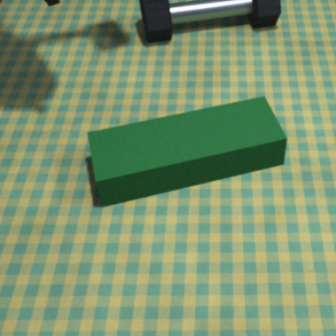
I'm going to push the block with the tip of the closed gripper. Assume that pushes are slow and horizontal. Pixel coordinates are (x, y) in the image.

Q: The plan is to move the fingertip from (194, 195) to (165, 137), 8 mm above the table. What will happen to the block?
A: It slides, and turns clockwise by about 40° (seen from above).
